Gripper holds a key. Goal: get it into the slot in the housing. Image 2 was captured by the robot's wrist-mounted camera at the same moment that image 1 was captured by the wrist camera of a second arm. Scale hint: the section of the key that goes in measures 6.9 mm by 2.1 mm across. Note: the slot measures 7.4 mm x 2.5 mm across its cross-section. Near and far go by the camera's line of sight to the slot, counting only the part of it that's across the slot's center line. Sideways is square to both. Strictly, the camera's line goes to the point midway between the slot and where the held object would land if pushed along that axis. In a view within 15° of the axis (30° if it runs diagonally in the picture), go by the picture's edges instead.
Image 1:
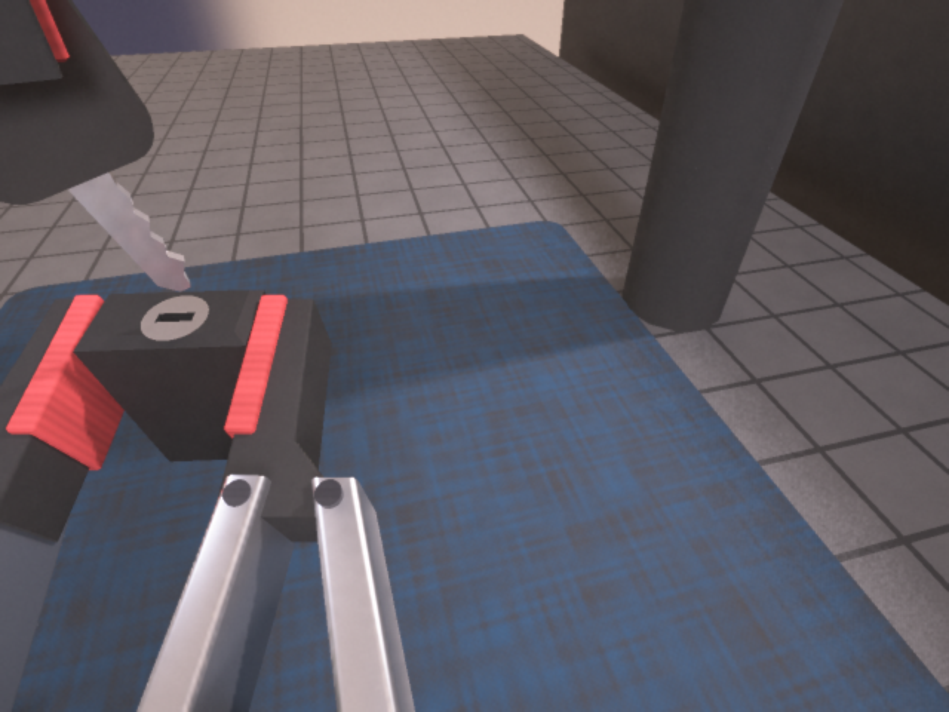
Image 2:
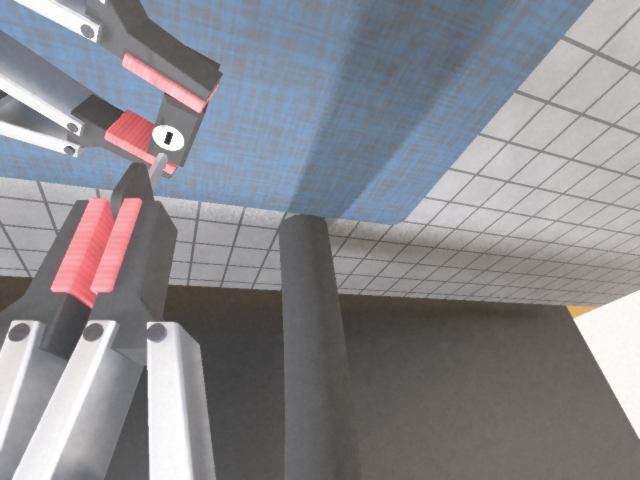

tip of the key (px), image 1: x=185, y=286
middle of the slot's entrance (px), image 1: x=175, y=317
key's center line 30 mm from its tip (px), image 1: x=60, y=144
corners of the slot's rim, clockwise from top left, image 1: x=159, y=313, x=195, y=312, x=191, y=321, x=154, y=322
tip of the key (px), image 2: x=164, y=157
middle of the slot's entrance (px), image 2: x=168, y=138
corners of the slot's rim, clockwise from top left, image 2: x=167, y=130, x=173, y=133, x=169, y=145, x=163, y=143
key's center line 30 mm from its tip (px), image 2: x=143, y=196
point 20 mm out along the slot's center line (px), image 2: x=156, y=168
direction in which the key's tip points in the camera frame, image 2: [-0.07, -0.66, 0.75]
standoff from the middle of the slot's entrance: 7 mm
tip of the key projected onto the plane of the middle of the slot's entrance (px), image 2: x=168, y=146
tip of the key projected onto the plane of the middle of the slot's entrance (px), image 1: x=199, y=312
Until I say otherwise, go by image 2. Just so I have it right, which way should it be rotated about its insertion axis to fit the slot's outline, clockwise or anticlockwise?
Clockwise
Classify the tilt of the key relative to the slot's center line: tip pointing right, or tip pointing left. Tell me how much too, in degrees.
right, 4°
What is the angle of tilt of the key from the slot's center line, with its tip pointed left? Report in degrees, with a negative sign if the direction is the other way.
-4
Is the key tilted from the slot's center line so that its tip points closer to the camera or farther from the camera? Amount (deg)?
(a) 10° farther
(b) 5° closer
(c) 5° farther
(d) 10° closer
a
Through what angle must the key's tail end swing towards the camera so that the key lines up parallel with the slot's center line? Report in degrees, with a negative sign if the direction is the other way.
-10
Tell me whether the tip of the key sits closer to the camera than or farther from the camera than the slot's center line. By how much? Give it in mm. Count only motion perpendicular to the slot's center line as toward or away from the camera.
farther, 5 mm
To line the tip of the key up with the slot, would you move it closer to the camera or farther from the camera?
closer
